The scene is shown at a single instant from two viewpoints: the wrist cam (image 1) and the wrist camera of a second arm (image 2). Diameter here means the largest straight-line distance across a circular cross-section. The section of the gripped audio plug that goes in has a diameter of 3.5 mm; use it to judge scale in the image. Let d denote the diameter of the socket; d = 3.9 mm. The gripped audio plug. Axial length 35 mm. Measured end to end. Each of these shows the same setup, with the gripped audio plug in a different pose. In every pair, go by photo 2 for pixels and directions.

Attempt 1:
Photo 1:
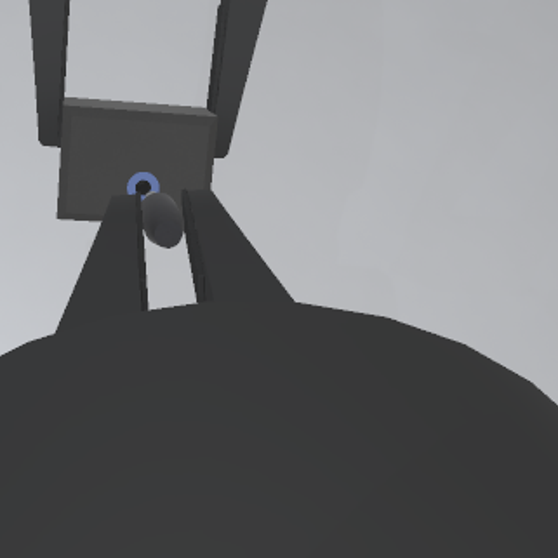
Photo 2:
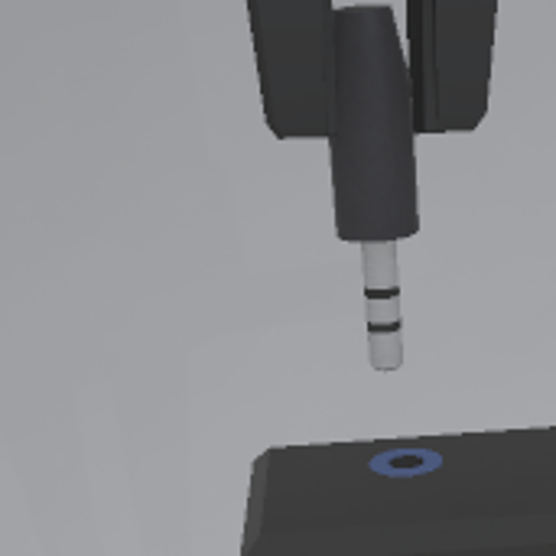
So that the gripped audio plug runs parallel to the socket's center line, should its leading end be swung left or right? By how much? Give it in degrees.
0°
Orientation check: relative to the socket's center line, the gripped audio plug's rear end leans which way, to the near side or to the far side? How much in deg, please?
0°
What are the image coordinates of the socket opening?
[406, 462]
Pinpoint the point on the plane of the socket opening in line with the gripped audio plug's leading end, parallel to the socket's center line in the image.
[393, 462]

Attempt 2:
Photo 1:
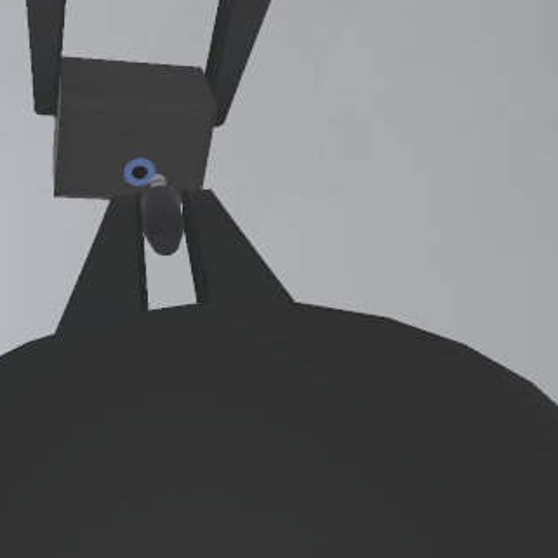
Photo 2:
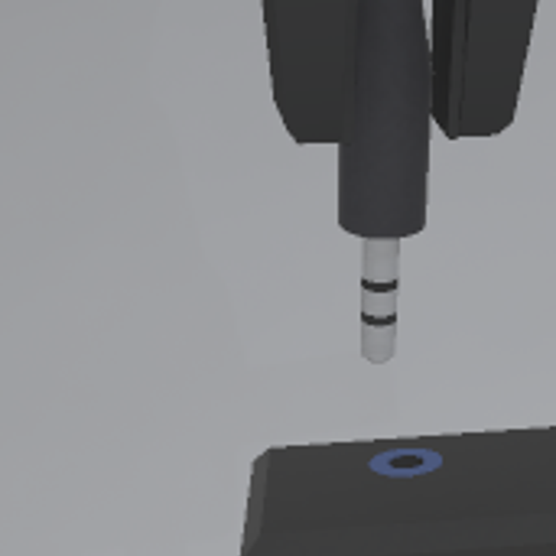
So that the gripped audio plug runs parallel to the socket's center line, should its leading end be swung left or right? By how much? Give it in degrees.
Right, 5°
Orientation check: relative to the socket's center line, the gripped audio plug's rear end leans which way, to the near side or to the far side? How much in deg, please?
Near side, 9°
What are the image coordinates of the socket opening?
[406, 462]
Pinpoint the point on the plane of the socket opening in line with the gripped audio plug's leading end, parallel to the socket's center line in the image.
[386, 483]

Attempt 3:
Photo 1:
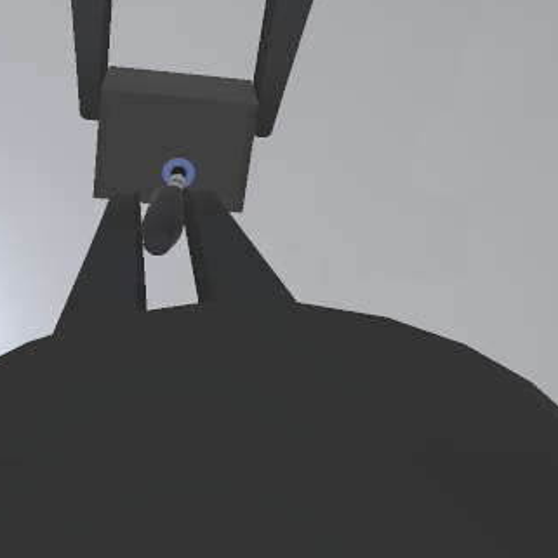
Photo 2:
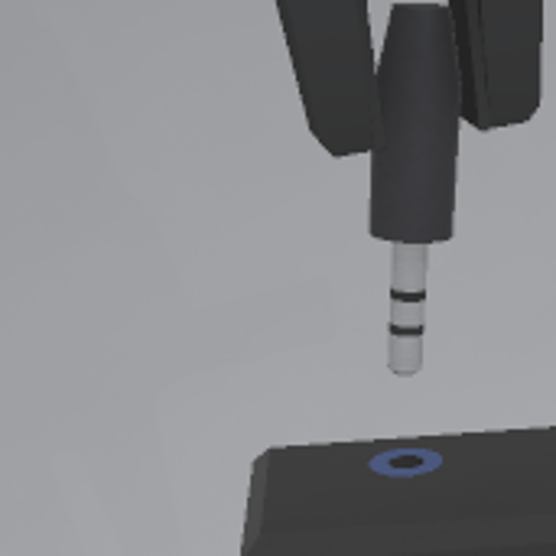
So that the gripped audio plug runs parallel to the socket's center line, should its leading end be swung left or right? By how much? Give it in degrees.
Right, 6°
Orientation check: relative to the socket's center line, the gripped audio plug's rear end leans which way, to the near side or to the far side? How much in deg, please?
Far side, 1°
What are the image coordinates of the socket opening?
[406, 462]
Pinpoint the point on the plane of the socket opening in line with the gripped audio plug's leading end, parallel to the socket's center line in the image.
[410, 469]

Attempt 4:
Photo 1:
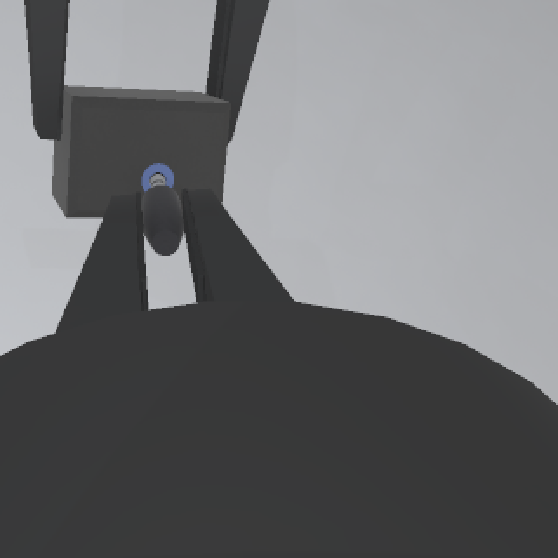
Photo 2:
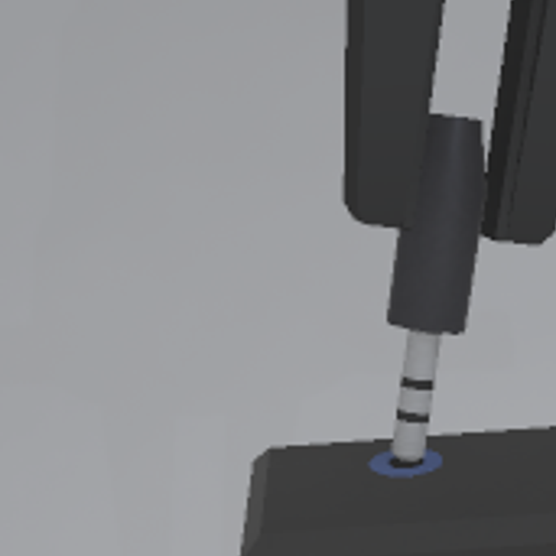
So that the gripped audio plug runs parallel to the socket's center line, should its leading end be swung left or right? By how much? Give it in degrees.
Right, 12°
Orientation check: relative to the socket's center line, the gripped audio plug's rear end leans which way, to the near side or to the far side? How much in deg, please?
Far side, 9°
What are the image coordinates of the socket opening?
[406, 462]
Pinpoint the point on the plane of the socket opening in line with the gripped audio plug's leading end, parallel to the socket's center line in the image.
[407, 462]
